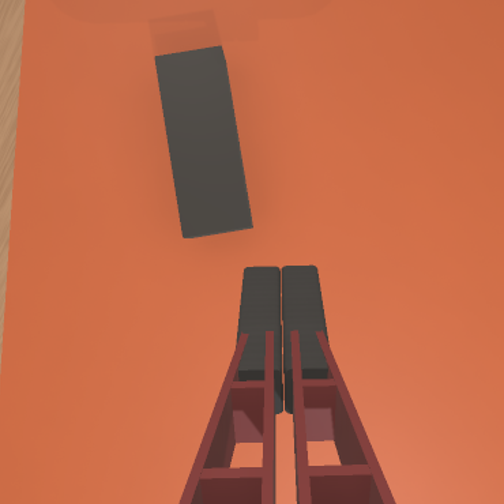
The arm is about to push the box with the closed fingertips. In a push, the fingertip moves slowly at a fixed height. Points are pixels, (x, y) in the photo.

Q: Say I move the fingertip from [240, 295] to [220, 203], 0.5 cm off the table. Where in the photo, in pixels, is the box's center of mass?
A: [205, 145]

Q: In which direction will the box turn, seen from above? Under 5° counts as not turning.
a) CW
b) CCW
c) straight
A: c
